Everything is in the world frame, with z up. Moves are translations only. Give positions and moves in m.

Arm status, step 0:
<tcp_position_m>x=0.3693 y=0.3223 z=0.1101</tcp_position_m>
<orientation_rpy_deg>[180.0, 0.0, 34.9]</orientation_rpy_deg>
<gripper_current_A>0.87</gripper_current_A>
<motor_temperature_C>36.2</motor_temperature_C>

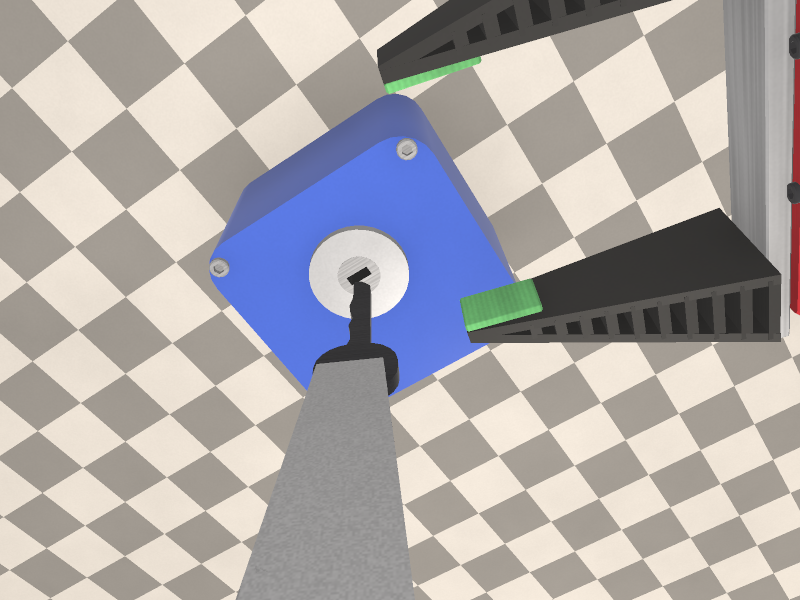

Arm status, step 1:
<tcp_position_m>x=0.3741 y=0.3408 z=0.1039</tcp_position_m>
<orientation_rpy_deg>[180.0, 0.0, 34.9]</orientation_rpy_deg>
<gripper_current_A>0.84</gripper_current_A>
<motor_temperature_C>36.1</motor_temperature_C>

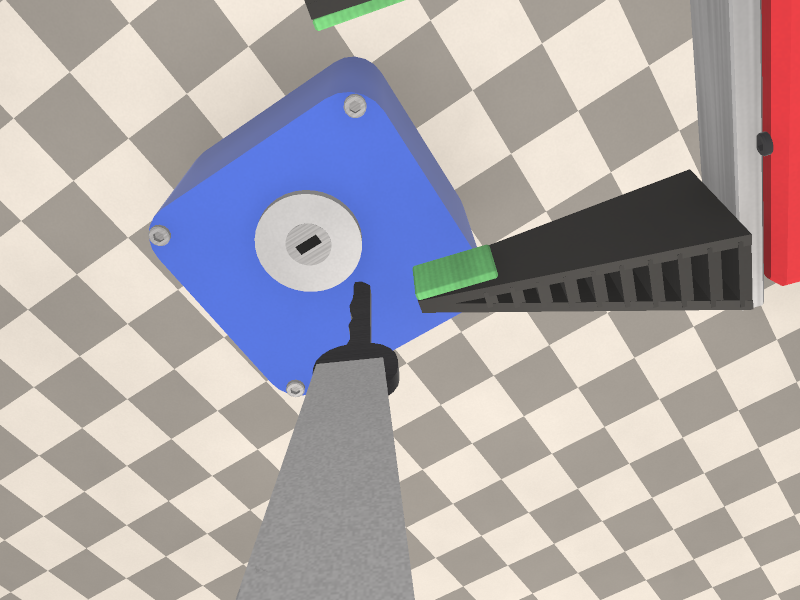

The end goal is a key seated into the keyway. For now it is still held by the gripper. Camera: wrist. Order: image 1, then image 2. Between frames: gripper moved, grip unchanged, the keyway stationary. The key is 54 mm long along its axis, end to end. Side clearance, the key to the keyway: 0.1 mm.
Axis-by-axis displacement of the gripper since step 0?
x=0.0048 y=0.0185 z=-0.0062
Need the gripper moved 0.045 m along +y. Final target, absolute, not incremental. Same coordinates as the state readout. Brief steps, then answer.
Now at x=0.3741 y=0.3408 z=0.1039
Move by x=0.0000 y=0.0450 z=0.0000
x: 0.3741 + 0.0000 = 0.3741
y: 0.3408 + 0.0450 = 0.3858
z: 0.1039 + 0.0000 = 0.1039
So: x=0.3741 y=0.3858 z=0.1039
